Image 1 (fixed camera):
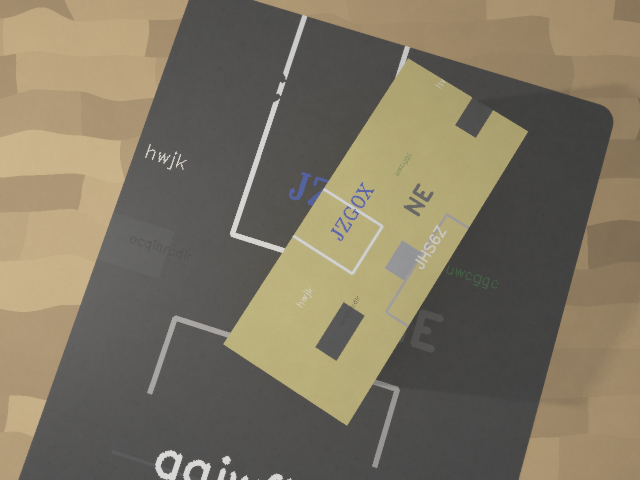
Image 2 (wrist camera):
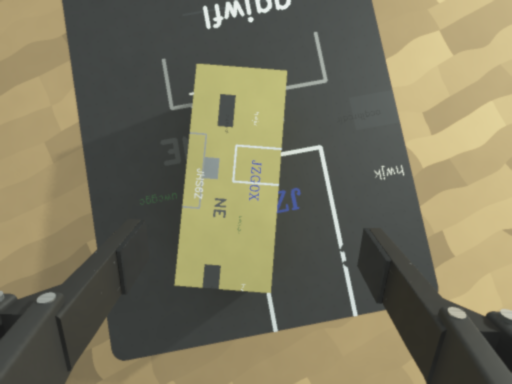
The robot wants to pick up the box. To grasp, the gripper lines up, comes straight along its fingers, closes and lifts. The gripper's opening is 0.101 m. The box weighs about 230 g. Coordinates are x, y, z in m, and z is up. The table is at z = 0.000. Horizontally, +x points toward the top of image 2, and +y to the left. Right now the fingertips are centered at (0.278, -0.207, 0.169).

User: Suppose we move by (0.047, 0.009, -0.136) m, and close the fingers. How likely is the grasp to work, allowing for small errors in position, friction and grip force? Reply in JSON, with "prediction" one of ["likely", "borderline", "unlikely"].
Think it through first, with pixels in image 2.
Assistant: Open fingertips: (189, 178) and (298, 182)
Their height above the table: 0.033 m
Way in: clear.
The fingers overlap it by 0.044 m from their tips.
Width at the pads: 0.075 m
Once gripped, the pads press on it head-on.
Weight: about 230 g
Center of mass: (235, 180)
The pads can hold that.
Answer: {"prediction": "likely"}

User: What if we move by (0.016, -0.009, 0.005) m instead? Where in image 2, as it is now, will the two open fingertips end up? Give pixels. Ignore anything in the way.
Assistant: (164, 204) and (381, 212)

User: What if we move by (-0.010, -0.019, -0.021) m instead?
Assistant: (195, 255) and (383, 262)

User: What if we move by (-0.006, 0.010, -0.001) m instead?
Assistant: (127, 252) and (338, 260)

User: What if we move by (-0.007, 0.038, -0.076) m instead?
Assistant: (130, 242) and (271, 247)

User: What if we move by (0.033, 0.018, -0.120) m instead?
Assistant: (174, 192) and (291, 196)

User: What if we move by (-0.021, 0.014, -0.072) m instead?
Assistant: (161, 263) and (306, 269)

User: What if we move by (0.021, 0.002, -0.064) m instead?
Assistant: (176, 203) and (324, 208)

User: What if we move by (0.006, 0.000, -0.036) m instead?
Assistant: (168, 225) and (339, 231)
